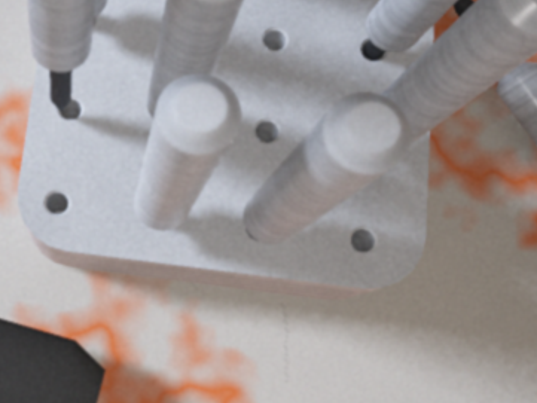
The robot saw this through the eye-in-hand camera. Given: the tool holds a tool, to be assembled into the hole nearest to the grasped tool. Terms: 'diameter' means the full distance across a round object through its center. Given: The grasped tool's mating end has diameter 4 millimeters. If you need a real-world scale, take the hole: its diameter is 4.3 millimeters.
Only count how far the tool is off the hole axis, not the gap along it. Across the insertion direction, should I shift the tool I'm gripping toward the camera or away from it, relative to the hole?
I should shift it away from the camera.
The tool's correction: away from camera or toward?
Away from the camera.
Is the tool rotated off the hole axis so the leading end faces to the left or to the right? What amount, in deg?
left, 3°
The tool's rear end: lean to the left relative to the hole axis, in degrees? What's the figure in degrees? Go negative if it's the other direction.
-3
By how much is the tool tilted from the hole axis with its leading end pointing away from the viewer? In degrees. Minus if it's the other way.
-3
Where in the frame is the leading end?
(60, 110)
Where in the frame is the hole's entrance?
(70, 108)
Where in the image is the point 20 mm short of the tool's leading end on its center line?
(60, 59)
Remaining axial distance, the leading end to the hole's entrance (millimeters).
1.8 mm
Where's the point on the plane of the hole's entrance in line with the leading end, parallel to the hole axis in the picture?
(61, 113)
